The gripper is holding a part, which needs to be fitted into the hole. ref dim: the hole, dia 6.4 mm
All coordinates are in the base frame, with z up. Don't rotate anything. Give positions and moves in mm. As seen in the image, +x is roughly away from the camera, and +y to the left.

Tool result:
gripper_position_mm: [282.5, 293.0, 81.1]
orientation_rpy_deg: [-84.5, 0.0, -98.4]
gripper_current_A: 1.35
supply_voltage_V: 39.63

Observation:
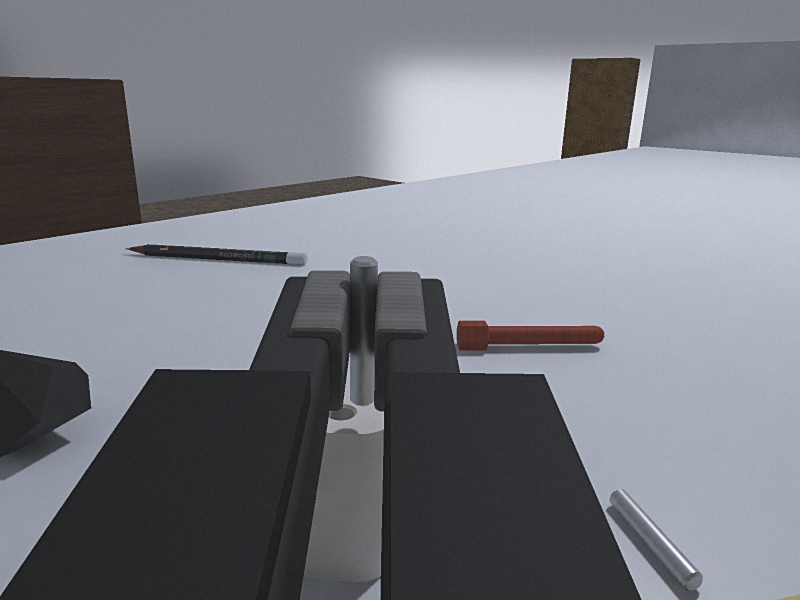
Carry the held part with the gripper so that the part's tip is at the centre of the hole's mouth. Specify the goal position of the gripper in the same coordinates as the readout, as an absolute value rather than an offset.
[289.1, 297.6, 74.7]

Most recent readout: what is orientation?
[-84.5, 0.0, -98.4]
